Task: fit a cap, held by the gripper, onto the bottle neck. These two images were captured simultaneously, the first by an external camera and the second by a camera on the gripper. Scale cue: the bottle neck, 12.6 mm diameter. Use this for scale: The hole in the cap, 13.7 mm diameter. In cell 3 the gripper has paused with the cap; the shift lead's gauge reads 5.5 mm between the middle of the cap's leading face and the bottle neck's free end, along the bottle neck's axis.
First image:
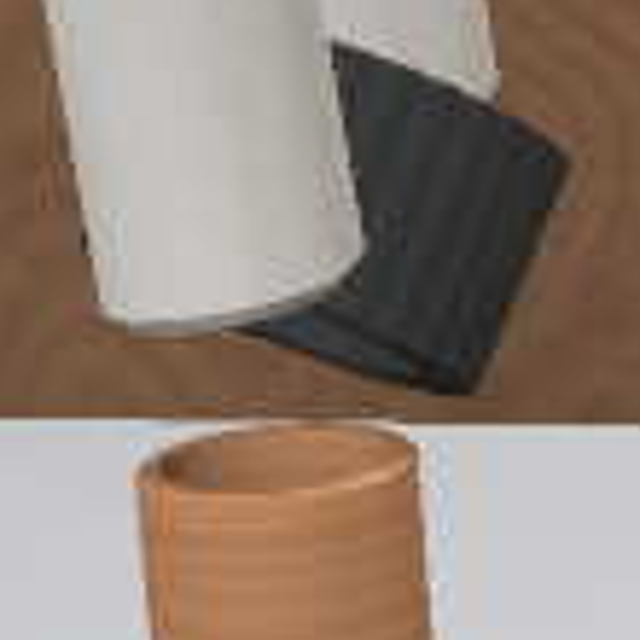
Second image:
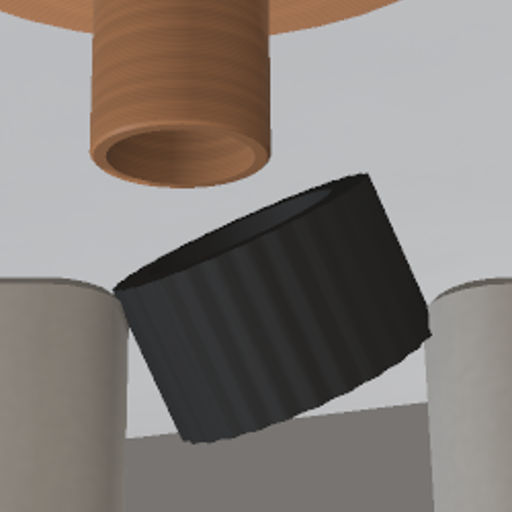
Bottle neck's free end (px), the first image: [275, 458]
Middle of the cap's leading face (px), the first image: [276, 318]
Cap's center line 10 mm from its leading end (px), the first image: [360, 114]
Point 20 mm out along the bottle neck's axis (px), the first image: [237, 21]
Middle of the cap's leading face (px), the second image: [239, 231]
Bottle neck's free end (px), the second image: [180, 158]
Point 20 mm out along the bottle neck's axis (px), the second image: [178, 443]
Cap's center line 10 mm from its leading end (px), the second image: [299, 363]
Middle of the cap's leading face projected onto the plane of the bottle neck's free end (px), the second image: [239, 156]
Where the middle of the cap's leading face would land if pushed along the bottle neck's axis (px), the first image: [286, 434]
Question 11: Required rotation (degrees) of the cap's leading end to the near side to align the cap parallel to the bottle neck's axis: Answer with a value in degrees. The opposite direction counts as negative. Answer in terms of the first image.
-21
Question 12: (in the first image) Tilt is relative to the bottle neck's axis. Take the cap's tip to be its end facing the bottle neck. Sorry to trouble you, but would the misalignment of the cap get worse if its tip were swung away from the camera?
No
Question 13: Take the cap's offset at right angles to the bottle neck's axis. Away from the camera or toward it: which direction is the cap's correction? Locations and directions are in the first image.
Toward the camera.
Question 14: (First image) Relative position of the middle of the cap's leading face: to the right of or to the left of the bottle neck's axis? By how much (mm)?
Right, 0.6 mm
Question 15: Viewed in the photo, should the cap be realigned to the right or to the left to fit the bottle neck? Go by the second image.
Left
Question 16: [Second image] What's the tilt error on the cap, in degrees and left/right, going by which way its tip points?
24° left
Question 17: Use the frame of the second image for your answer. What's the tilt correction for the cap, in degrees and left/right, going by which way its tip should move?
24° right
